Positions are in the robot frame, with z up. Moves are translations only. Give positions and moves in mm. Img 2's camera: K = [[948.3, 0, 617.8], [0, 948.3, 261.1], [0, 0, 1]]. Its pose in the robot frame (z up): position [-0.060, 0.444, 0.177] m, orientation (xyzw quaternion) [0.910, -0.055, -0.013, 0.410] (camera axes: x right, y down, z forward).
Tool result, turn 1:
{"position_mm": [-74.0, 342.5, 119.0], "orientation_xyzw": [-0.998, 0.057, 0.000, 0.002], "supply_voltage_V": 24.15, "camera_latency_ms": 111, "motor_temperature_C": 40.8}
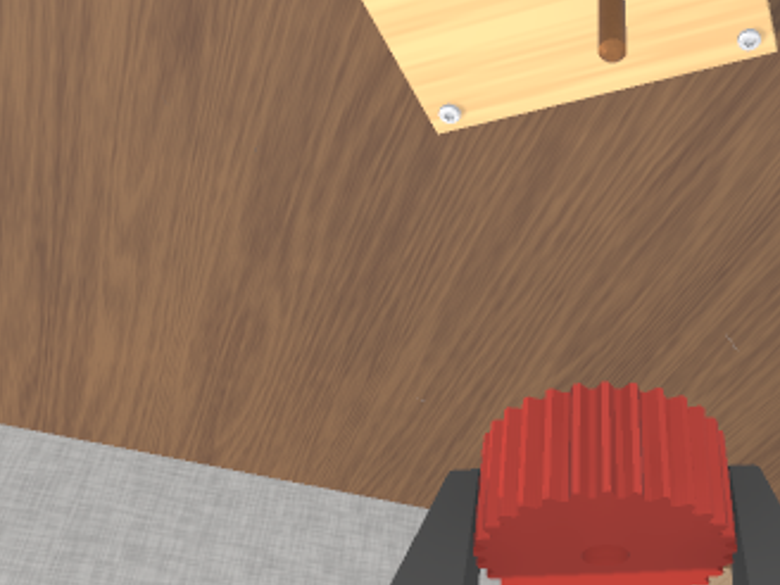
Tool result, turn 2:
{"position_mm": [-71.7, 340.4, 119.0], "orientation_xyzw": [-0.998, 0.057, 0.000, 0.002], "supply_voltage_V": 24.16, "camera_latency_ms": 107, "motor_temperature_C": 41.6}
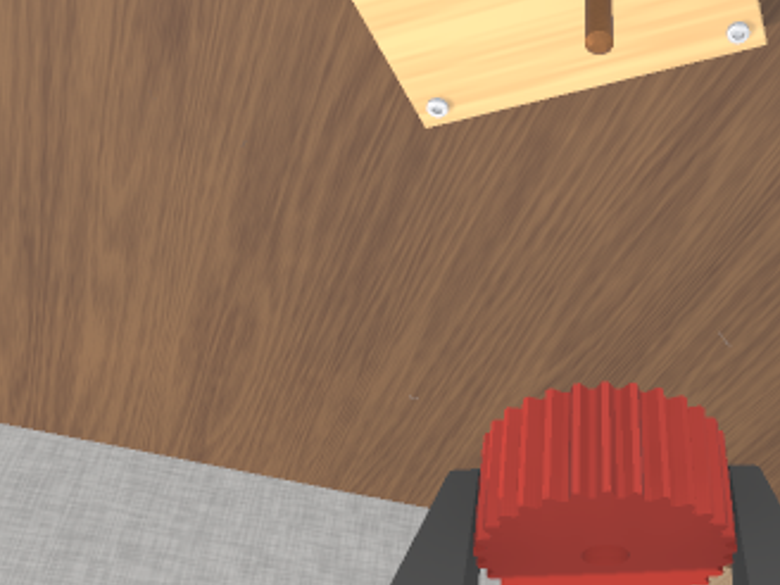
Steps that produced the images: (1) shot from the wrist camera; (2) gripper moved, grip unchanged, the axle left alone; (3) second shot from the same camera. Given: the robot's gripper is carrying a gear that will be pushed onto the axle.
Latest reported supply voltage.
24.16 V
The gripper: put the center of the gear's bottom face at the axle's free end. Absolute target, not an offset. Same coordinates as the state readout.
[-71.7, 340.4, 34.7]
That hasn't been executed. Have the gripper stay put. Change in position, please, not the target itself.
[0.0, 0.0, 0.0]
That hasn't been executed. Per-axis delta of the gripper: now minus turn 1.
[2.3, -2.1, 0.0]
